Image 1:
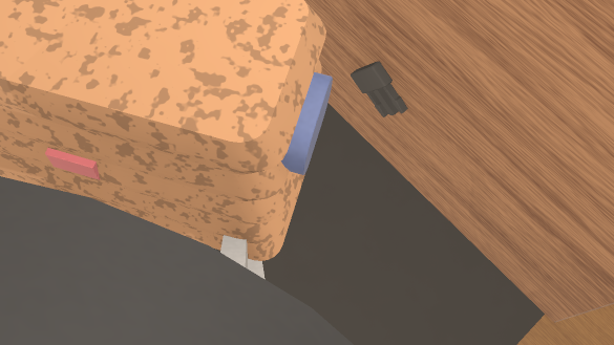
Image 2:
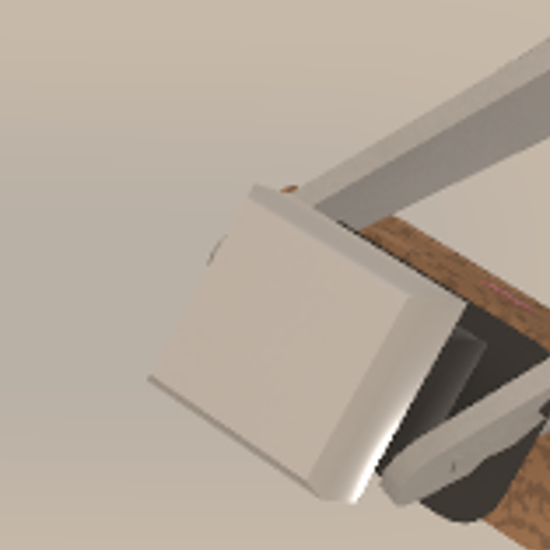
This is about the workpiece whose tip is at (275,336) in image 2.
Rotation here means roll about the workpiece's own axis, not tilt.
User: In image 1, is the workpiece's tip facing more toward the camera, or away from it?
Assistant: away

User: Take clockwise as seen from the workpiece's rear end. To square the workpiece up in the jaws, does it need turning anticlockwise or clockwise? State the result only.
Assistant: anticlockwise

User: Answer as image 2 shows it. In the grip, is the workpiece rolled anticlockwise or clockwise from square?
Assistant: anticlockwise
